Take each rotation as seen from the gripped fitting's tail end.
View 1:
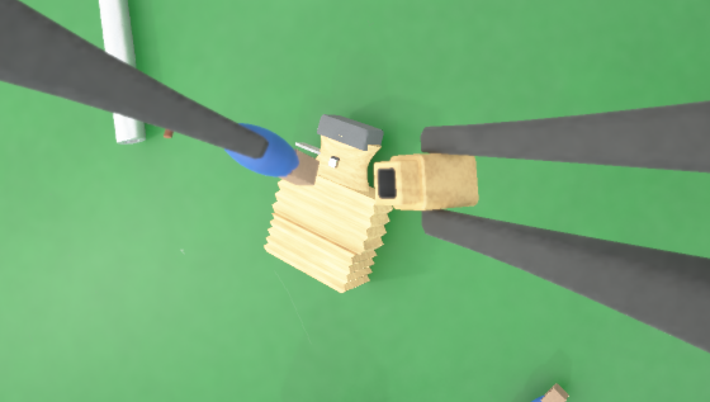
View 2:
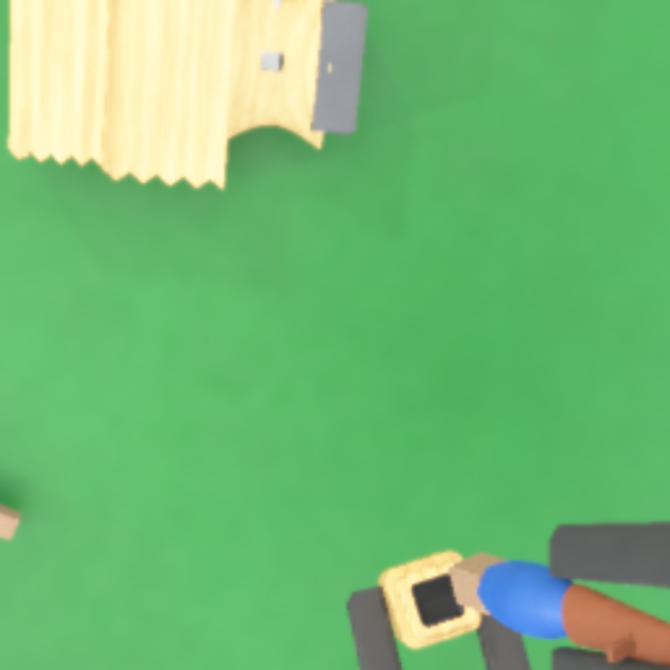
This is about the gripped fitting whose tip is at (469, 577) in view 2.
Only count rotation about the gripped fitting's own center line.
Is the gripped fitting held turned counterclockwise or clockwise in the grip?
counterclockwise
